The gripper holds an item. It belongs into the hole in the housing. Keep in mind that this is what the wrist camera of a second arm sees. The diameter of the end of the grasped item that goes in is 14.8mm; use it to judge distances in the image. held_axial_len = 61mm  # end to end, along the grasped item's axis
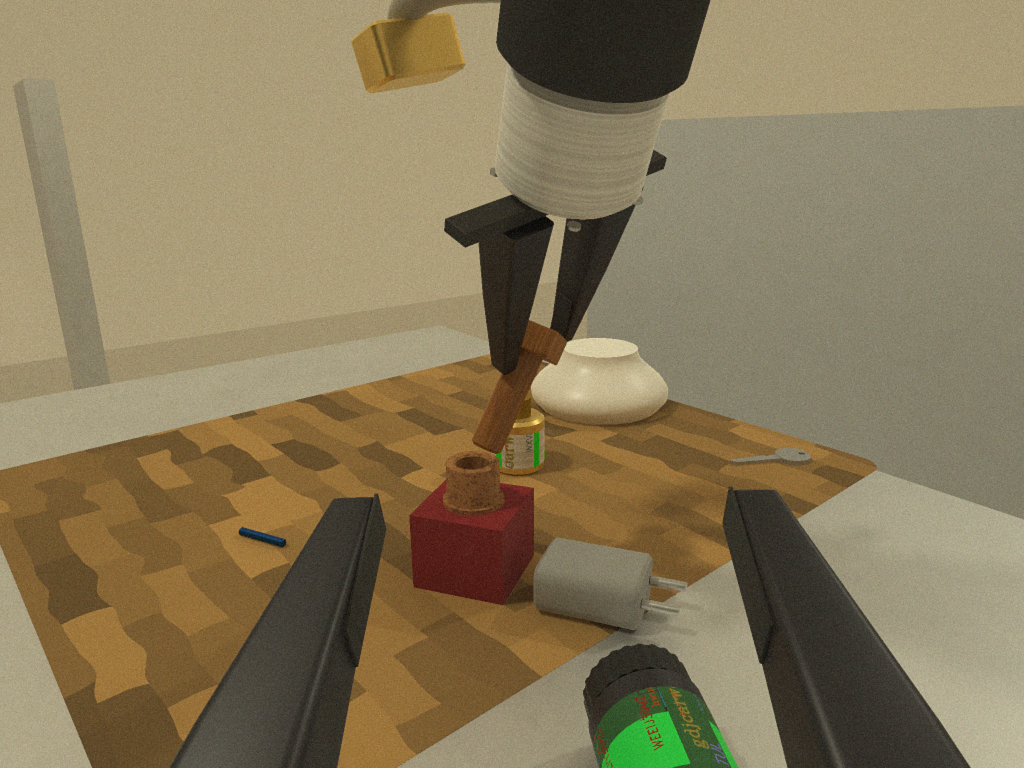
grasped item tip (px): (485, 448)
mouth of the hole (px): (472, 461)
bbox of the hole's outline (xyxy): [455, 454, 489, 468]
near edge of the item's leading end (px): (486, 450)
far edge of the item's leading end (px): (483, 446)
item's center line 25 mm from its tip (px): (507, 398)
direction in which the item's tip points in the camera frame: [-0.41, 0.91, 0.00]
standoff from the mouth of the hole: 9 mm
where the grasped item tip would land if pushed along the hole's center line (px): (485, 467)
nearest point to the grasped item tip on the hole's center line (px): (472, 443)
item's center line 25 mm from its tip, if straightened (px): (484, 396)
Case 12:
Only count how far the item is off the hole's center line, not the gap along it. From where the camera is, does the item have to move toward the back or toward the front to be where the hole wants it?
back
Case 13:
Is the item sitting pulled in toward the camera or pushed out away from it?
Pulled in toward the camera, 7 mm.
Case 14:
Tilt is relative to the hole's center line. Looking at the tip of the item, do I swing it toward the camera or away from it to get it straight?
Away
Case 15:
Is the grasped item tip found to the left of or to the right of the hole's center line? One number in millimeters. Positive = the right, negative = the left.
6
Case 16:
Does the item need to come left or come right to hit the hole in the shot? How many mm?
Left, 6 mm
